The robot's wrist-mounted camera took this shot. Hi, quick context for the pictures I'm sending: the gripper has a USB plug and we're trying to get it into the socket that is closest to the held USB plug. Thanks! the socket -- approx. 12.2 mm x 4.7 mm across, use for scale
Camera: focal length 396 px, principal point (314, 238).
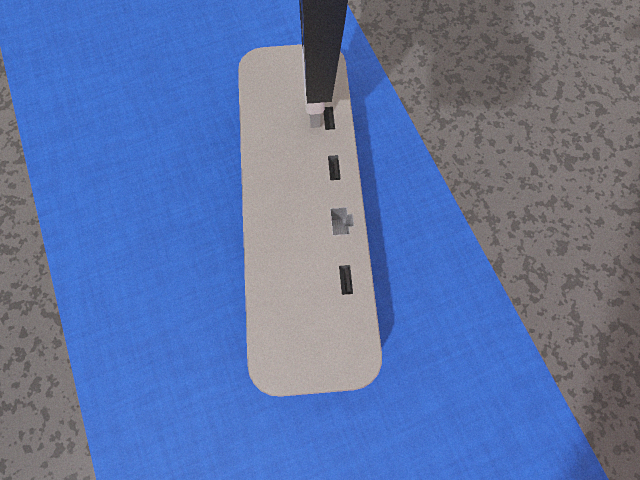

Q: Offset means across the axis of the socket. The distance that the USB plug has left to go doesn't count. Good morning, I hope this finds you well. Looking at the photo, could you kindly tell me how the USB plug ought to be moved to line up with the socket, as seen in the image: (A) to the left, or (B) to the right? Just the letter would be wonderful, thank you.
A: B

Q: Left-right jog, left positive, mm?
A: -7 mm
